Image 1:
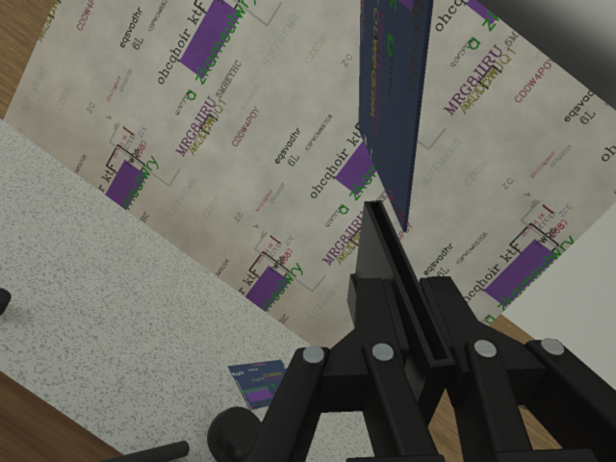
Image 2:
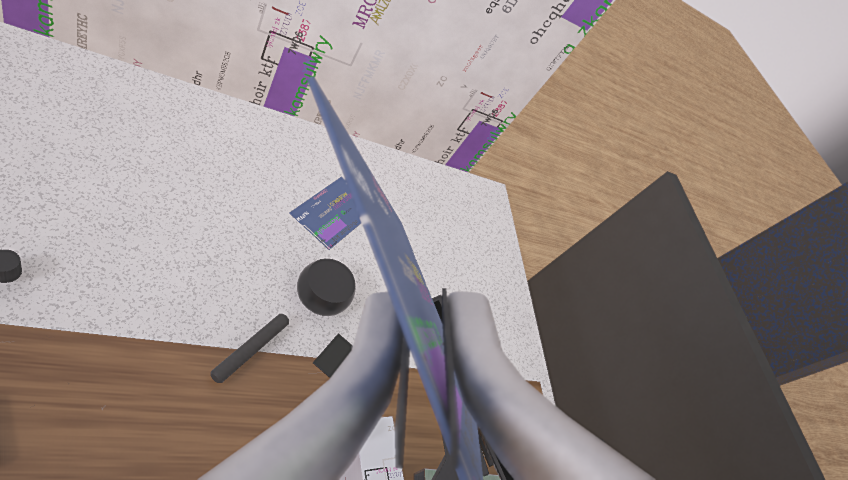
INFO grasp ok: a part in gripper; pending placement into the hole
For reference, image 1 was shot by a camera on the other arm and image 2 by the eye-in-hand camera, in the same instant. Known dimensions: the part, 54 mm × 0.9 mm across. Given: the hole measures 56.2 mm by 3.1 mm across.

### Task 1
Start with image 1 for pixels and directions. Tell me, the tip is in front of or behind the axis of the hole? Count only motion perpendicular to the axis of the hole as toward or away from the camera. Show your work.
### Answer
Tip at (378, 172), hole at (401, 266)
Gap along the axis ≈ 13.7 mm
Pushed straight in, it lands at (373, 209)
Its miss has a component of 50.8 px away from the viewer
Scale that way ≈ 2.27 px/mm
Offset = 50.8 / 2.27 = 22.4 mm
So: Behind
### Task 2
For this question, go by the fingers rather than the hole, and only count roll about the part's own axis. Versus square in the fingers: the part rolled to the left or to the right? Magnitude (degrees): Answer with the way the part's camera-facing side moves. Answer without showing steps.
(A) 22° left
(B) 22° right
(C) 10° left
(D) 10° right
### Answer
B
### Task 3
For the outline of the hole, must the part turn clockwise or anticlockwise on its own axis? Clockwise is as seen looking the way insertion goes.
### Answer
Anticlockwise
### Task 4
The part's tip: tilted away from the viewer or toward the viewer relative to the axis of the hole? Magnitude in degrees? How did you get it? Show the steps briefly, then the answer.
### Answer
Tip at (378, 172)
30 mm back along its center line: (383, 69)
If it were straight, that would be at (393, 69)
The difference has a component of 0.0 px away from the viewer
At about 1.53 px/mm, that's 0.0 / 1.53 = 0.0 mm
Its rear end leans asin(0.0 / 30) = 0° that way
So: 0°
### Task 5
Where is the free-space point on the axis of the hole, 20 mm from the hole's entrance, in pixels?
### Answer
(414, 208)
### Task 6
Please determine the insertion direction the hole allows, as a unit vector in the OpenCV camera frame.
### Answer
[-0.02, 0.76, 0.65]
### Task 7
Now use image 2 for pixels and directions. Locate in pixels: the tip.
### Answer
(435, 312)
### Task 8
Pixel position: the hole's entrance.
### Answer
(472, 390)
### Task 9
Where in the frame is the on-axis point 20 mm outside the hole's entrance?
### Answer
(479, 399)
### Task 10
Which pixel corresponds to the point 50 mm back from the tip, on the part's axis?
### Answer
(419, 302)
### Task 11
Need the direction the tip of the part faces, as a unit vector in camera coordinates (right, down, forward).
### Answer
[0.08, 0.17, 0.98]
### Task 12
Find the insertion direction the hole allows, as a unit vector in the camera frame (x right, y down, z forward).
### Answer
[0.01, 0.17, 0.98]
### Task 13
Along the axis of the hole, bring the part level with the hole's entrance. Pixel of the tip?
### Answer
(435, 313)
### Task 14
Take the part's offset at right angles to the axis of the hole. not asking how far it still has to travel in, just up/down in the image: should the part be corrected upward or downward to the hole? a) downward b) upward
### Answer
a
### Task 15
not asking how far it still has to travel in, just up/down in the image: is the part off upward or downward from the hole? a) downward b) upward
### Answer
b
